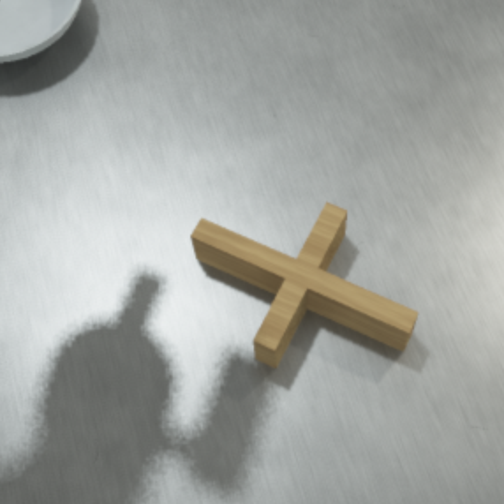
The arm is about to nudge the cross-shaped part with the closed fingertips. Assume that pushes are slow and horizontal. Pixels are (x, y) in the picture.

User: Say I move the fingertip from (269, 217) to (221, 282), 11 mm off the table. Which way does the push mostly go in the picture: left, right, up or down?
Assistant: down

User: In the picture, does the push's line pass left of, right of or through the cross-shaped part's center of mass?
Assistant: Left of it

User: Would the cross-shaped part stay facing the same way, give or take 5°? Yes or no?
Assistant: No
